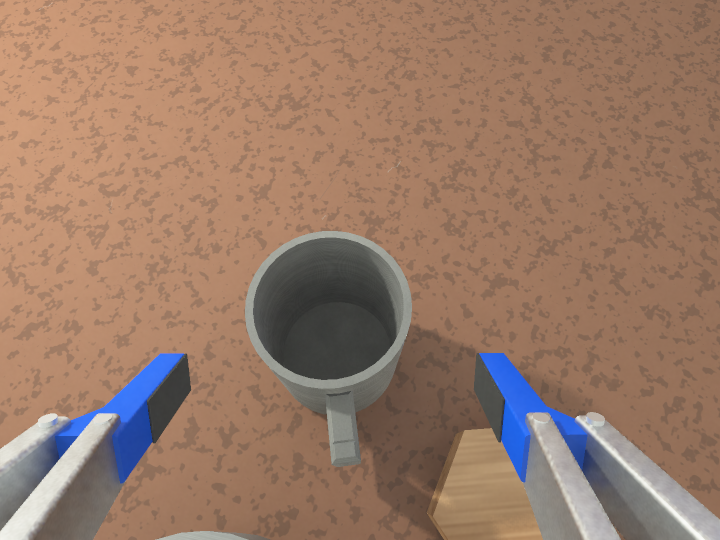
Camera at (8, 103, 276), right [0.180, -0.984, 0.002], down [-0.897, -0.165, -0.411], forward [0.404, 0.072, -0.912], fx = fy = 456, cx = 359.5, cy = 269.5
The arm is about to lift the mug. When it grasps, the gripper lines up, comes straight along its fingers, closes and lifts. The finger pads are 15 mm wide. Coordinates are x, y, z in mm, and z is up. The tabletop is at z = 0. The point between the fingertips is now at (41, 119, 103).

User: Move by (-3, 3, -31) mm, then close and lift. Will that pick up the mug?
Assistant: Yes.

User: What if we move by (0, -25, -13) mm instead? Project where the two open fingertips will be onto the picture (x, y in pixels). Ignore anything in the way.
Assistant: (259, 389) and (529, 389)

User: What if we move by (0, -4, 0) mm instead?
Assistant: (199, 373) and (485, 373)

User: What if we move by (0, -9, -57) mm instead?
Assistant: (245, 399) and (465, 398)

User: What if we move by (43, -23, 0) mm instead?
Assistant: (278, 278) and (539, 278)
